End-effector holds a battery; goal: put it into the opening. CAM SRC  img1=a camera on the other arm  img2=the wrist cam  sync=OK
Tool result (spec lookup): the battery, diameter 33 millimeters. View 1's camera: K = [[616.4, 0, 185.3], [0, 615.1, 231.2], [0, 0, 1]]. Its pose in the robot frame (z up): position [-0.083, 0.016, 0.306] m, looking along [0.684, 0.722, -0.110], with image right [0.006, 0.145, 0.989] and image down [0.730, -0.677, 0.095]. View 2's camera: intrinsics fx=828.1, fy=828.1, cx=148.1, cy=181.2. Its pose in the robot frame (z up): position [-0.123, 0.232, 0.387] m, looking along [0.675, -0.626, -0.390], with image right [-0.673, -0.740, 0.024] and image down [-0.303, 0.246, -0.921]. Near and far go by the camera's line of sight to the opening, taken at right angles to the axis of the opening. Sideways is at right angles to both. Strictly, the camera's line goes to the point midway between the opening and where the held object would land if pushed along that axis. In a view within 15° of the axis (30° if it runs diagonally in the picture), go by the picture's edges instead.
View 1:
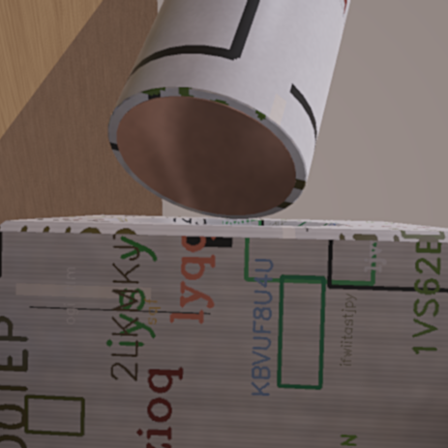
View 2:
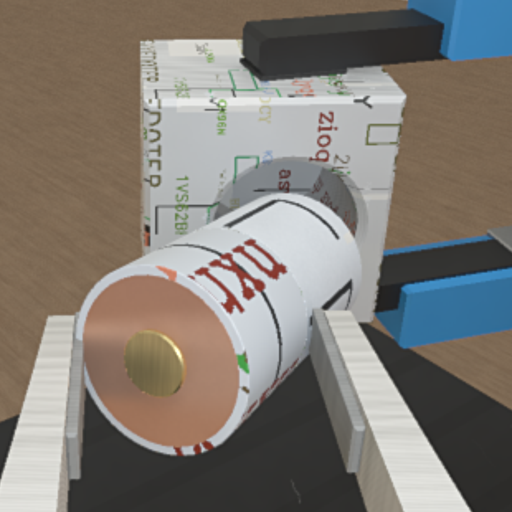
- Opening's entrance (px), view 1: (223, 221)
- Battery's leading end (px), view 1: (203, 163)
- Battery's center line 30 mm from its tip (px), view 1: (248, 35)
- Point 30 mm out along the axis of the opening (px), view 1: (228, 32)
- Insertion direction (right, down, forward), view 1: [-0.02, 1.00, 0.04]
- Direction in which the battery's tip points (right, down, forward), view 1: [-0.28, 0.83, -0.47]
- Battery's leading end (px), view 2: (290, 264)
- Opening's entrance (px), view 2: (286, 230)
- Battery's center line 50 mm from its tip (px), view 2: (187, 339)
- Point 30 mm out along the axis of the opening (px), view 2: (312, 305)
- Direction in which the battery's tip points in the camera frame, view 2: [0.51, -0.18, 0.84]
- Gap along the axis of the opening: 9.3 mm
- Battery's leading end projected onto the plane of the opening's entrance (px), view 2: (283, 242)
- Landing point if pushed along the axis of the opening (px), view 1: (202, 220)
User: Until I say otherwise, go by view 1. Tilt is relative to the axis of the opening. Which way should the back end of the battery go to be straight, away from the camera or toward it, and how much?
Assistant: Toward the camera, 32 degrees.
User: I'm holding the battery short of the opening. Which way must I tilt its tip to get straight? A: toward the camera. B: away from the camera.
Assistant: B
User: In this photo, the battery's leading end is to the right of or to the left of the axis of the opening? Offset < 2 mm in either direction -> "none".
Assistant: Left
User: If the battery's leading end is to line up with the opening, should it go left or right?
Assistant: Right
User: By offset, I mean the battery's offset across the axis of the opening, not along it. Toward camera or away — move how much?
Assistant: 0.7 mm toward the camera.
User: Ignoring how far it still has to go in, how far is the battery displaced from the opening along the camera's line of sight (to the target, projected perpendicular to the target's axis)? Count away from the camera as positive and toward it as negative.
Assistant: +0.7 mm
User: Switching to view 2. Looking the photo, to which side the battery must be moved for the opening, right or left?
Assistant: Right
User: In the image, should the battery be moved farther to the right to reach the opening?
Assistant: Yes
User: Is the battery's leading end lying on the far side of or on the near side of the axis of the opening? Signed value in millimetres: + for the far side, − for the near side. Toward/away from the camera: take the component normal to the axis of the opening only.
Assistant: +3.0
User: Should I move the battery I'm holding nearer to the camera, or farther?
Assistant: I should move it nearer.
